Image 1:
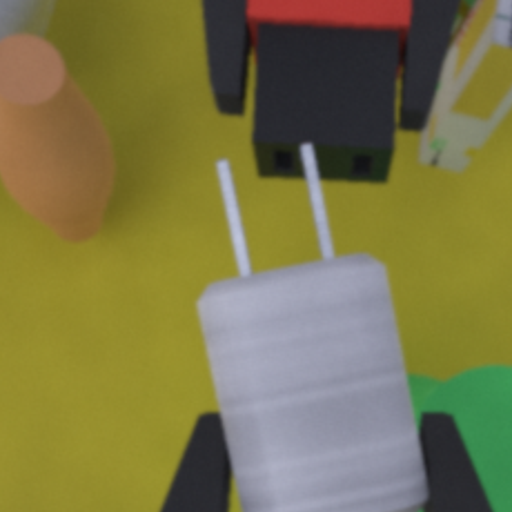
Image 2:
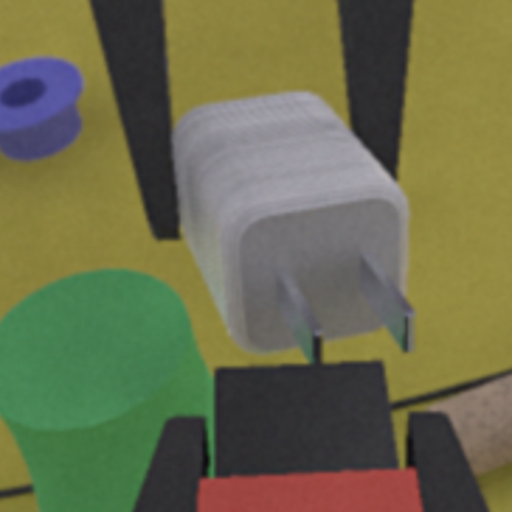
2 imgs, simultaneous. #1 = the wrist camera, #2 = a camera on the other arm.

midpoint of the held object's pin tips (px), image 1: (264, 155)
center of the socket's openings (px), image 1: (323, 163)
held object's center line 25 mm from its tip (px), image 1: (298, 318)
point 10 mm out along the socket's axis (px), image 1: (320, 223)
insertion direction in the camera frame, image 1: [0.04, -0.99, 0.10]
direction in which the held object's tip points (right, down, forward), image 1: [-0.20, -0.98, -0.09]
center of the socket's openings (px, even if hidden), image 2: (299, 400)
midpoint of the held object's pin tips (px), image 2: (365, 343)
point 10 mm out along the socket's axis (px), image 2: (295, 348)
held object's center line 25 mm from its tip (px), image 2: (308, 255)
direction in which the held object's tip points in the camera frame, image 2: [0.31, 0.58, -0.75]
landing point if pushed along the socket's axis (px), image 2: (367, 357)
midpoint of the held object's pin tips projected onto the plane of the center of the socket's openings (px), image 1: (265, 140)
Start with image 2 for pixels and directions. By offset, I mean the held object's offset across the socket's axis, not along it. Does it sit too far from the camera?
No.
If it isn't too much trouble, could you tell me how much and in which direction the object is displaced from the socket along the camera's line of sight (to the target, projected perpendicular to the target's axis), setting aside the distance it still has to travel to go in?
6.9 mm toward the camera
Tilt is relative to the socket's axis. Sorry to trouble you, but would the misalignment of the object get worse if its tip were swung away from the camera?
No
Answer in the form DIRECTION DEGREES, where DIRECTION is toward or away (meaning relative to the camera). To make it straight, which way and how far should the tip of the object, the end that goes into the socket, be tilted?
away 9
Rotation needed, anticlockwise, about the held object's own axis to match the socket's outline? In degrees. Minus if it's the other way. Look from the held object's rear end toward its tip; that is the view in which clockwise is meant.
0
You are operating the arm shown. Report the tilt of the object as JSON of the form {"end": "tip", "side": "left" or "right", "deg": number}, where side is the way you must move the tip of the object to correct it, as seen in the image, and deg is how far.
{"end": "tip", "side": "left", "deg": 15}
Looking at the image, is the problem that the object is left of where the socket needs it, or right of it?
It's right of it.
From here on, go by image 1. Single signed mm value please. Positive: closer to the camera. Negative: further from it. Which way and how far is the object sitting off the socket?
7.3
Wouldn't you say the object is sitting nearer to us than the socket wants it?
Yes
